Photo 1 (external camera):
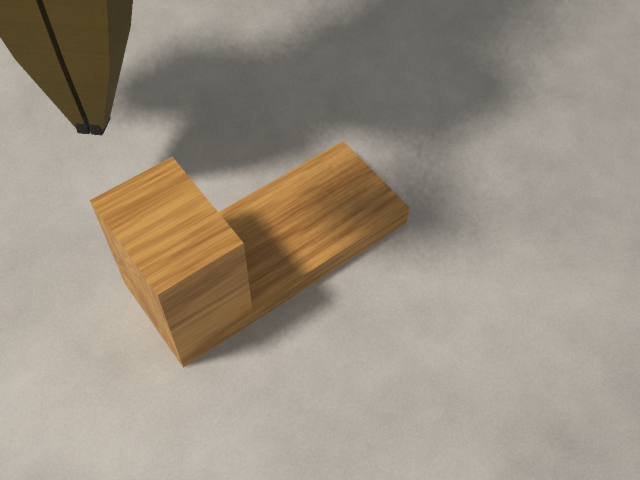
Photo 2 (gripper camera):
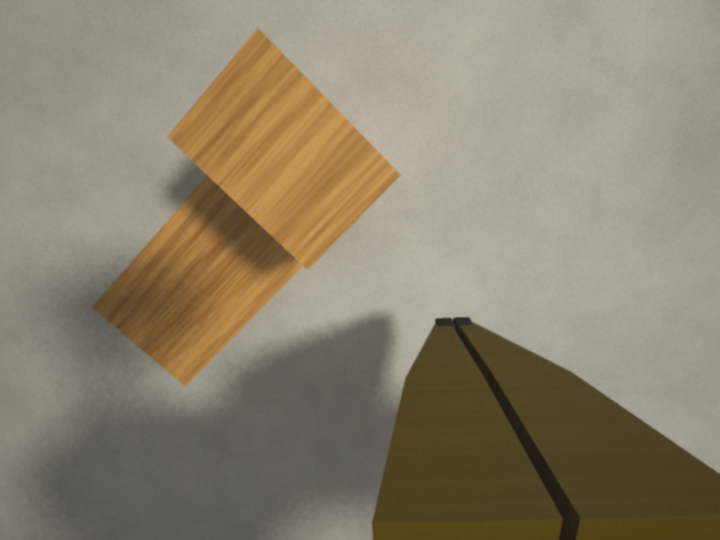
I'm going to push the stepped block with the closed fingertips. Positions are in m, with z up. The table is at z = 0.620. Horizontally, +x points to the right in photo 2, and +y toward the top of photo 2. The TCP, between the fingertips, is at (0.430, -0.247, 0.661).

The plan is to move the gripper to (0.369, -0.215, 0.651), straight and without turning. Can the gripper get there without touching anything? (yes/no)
no

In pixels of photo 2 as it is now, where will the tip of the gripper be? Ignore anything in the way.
(246, 219)

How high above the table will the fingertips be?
0.031 m

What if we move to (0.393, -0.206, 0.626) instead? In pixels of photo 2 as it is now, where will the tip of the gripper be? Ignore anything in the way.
(333, 187)

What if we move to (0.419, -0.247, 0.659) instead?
(413, 331)
